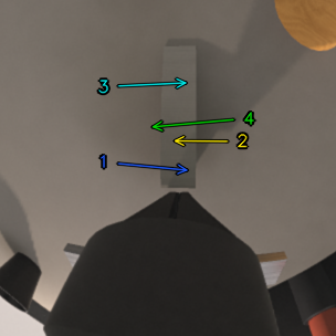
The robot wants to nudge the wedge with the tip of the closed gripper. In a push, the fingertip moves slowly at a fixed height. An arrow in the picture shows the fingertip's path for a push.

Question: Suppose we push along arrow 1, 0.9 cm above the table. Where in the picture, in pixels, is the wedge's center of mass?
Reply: (179, 129)

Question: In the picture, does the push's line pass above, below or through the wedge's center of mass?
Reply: Below it

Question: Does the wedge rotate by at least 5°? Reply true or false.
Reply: true
